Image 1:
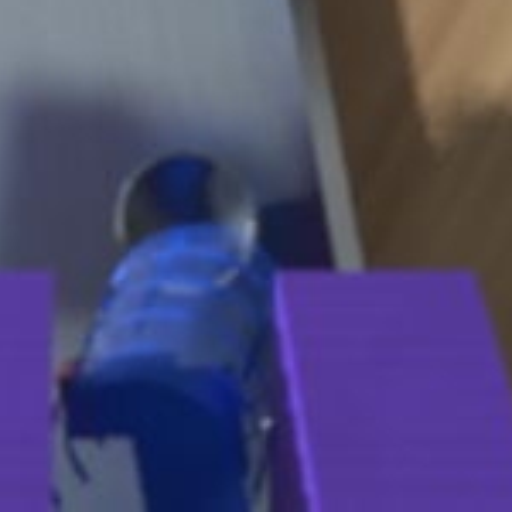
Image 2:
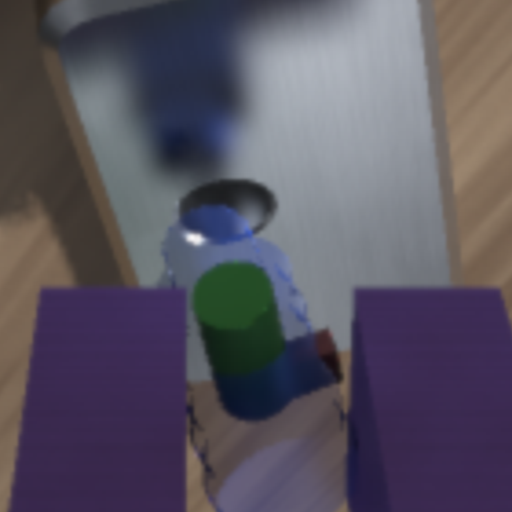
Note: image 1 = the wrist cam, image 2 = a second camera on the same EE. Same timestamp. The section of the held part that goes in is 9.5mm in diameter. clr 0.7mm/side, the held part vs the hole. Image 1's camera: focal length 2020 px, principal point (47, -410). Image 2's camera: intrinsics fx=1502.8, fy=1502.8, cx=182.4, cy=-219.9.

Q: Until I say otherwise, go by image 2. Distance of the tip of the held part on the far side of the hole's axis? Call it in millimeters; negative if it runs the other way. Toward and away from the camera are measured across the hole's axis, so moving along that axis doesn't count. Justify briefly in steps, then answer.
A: Image 2: tip at (204, 237), hole at (224, 212)
Image 1: tip at (219, 277), hole at (186, 222)
Let g be the gap along the axis, d the offset away from image 2's camera, and s the offset to the right in image 2
s ≈ -2.6 mm
In image 2 it looks 2.1 mm out along the axis: 0.82 g + 0.58 d + 0.01 s = 2.1
In image 1 it looks 3.5 mm out along the axis: 0.28 g - 0.9 d + 0.33 s = 3.5
Solving: g = 4.9 mm, d = -3.3 mm
Final answer: -3.3

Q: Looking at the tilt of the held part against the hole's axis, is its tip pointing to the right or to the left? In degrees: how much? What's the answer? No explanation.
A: left, 7°

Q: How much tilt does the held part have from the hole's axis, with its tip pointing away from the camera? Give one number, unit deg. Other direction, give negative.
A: 7

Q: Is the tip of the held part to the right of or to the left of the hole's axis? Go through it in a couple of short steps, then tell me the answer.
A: Tip at (204, 237), hole at (224, 212)
Gap along the axis ≈ 5.0 mm
Pushed straight in, it lands at (198, 199)
Its miss has a component of 24.0 px to the left
Scale that way ≈ 9.06 px/mm
Offset = 24.0 / 9.06 = 2.6 mm
Final answer: left
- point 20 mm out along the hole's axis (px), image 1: (168, 298)
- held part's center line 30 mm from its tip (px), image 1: (147, 474)
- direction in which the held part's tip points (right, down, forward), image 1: [0.24, -0.11, 0.96]
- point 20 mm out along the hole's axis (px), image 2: (255, 378)
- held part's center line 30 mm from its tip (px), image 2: (288, 483)
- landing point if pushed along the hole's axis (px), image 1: (222, 259)

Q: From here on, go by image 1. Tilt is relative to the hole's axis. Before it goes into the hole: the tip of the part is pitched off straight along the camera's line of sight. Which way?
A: Toward the lens

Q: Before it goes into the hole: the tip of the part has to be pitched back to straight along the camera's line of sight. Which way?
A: Away from the lens
